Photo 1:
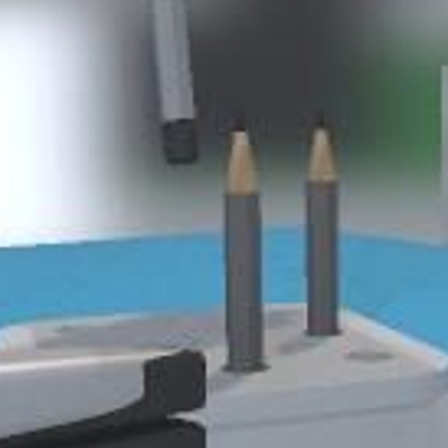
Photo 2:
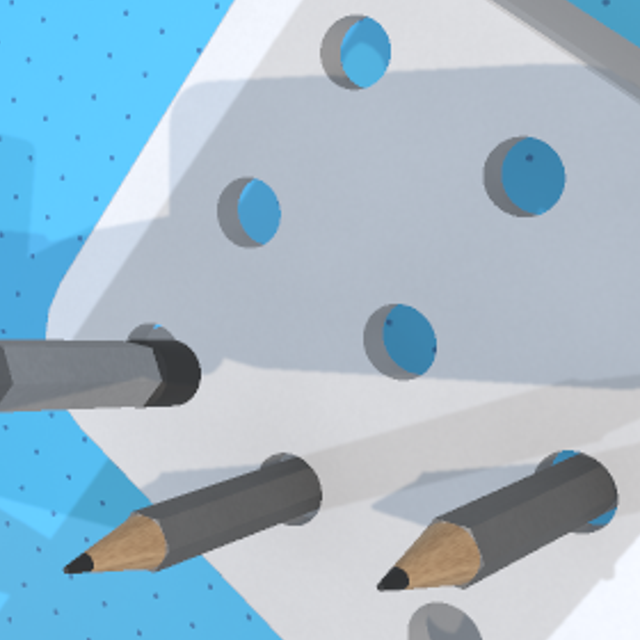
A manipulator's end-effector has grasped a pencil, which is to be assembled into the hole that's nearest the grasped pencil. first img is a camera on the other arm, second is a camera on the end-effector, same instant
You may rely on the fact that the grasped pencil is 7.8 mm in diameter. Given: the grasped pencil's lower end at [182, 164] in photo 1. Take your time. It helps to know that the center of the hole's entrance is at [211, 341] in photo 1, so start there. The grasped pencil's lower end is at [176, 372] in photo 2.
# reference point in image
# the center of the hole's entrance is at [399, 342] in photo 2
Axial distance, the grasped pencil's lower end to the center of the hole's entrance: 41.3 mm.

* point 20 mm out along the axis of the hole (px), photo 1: [209, 256]
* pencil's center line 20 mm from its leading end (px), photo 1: [173, 73]
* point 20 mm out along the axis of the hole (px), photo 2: [327, 360]
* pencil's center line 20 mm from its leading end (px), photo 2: [81, 374]
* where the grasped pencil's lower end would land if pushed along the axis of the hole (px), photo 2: [342, 334]
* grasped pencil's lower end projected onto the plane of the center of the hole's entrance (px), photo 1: [187, 348]
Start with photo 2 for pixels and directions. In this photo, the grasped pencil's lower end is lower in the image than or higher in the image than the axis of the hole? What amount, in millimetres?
2.8 mm higher
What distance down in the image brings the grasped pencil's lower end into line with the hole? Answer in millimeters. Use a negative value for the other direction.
2.8
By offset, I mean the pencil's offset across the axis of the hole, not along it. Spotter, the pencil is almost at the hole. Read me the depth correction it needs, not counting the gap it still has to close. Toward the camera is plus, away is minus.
+7.7 mm
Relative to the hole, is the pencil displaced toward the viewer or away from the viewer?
Away from the viewer
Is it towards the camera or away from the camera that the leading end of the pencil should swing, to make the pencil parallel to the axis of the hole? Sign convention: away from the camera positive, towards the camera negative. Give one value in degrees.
-4.0
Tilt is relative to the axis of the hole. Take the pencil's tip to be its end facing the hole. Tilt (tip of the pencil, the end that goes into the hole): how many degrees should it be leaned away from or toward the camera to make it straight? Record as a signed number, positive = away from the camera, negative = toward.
-4.0°
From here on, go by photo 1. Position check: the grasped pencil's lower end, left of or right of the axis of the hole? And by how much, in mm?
5.5 mm left
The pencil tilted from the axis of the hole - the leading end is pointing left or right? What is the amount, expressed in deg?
4.2° right
